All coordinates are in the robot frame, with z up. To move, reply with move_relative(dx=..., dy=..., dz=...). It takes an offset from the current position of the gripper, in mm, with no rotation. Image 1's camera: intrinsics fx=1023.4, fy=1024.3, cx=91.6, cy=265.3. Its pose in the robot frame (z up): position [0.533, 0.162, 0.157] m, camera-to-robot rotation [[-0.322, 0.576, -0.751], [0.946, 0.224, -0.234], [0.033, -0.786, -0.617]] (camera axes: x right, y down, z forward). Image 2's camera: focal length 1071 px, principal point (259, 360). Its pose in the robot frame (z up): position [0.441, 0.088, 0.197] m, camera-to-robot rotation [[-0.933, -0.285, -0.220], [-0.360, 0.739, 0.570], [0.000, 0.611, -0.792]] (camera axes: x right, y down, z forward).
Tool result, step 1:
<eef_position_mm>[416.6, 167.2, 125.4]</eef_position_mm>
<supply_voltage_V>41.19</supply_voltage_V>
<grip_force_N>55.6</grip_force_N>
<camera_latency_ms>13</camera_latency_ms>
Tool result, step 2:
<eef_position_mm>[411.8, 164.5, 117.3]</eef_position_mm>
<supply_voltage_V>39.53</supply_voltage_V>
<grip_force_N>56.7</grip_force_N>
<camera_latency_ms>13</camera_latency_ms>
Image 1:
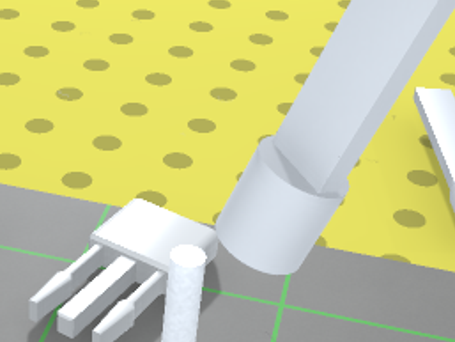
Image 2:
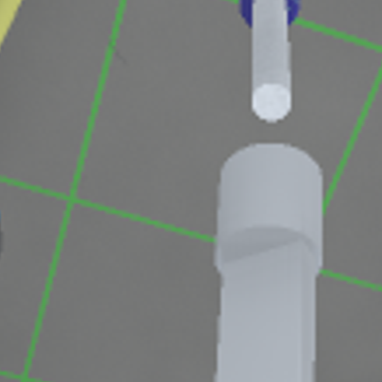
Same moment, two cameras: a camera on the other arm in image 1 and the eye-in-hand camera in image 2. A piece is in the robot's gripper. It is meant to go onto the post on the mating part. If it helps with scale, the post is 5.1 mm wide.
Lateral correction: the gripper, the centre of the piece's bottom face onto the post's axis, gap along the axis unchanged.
move_relative(dx=3.4, dy=-9.0, dz=0.0)

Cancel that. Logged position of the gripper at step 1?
[416.6, 167.2, 125.4]

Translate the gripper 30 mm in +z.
move_relative(dx=0.0, dy=0.0, dz=30.0)
